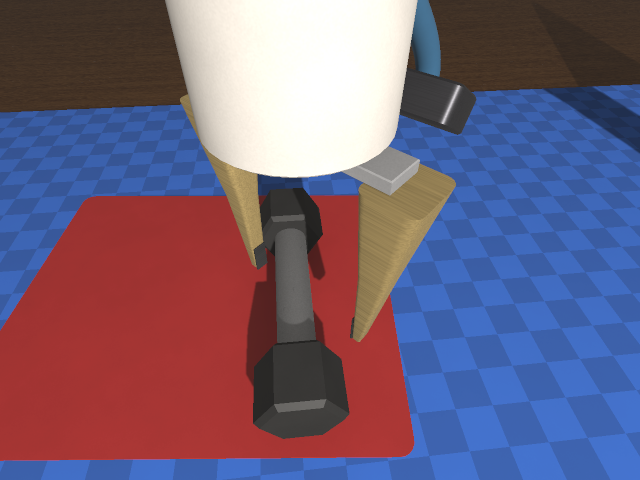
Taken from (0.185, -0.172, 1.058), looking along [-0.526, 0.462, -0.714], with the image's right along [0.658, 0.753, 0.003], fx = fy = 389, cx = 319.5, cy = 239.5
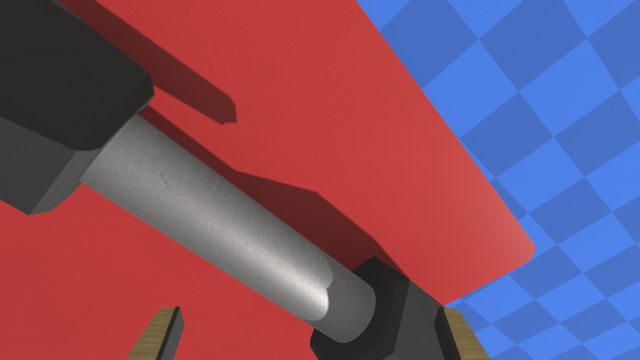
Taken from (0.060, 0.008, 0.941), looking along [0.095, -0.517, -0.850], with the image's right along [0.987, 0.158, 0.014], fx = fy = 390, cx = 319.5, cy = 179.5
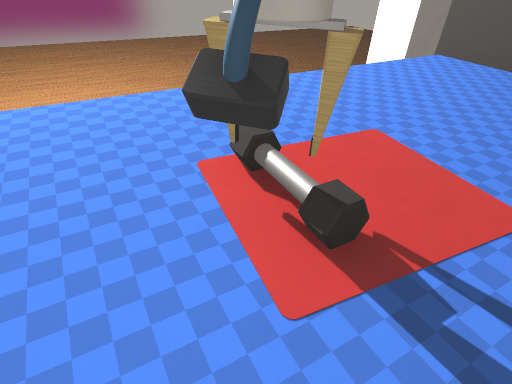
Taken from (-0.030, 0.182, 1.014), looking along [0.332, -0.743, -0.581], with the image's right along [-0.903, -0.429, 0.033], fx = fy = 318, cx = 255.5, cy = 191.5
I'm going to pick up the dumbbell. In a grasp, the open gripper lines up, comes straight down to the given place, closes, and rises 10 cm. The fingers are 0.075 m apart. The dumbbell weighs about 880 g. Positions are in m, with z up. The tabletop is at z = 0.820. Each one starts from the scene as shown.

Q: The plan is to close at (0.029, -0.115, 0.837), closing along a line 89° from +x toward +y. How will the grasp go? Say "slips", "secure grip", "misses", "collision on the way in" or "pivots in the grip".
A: collision on the way in

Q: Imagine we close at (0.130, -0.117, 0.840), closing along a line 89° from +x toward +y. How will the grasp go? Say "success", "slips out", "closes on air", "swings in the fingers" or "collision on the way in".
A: slips out

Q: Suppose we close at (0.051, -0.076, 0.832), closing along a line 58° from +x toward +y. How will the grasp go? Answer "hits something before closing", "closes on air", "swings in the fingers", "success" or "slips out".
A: success
